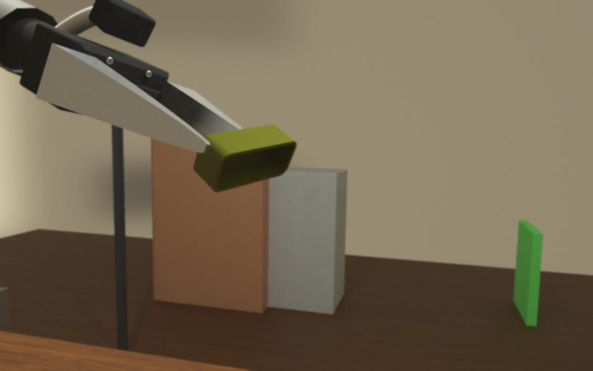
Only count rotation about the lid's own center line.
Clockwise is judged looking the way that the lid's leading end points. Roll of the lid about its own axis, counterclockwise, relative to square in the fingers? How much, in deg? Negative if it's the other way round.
-19
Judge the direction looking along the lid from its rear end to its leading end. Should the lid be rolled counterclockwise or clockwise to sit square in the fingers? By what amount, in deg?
19° counterclockwise
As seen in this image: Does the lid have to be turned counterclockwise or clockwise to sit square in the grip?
Clockwise
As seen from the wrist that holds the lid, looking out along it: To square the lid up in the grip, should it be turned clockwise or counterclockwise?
Counterclockwise
